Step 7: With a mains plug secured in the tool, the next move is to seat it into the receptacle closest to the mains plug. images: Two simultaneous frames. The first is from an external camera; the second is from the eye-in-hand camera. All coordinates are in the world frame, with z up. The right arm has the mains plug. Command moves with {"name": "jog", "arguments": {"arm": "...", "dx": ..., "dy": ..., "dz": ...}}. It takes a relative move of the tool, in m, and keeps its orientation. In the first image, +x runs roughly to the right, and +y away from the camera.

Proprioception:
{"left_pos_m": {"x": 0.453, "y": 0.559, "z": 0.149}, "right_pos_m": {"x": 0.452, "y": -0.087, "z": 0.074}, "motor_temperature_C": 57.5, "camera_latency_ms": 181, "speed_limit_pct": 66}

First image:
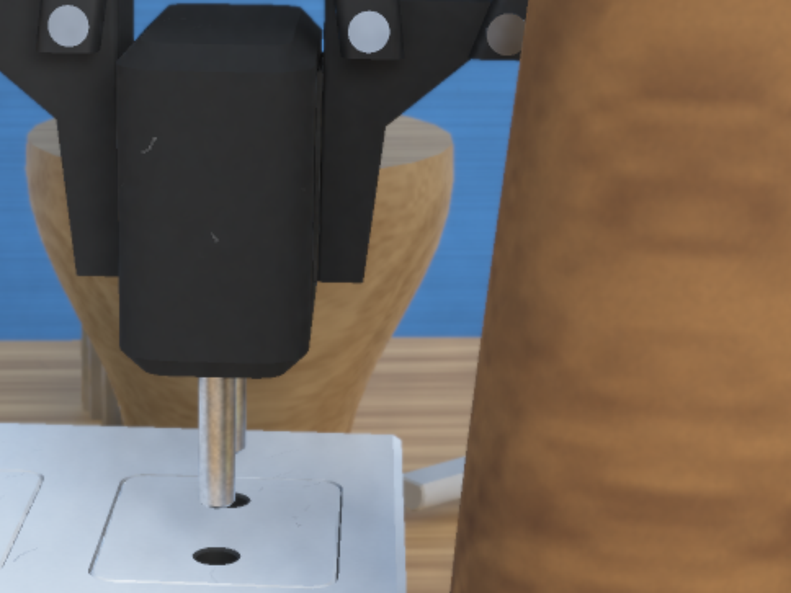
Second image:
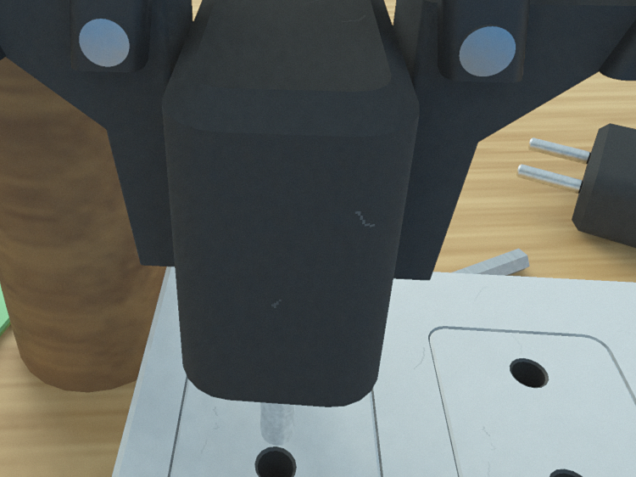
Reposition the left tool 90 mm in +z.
{"name": "jog", "arguments": {"arm": "left", "dx": 0.000, "dy": 0.000, "dz": 0.090}}

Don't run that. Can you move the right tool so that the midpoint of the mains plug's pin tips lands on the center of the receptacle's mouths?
{"name": "jog", "arguments": {"arm": "right", "dx": 0.000, "dy": 0.000, "dz": -0.007}}

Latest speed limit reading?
66%
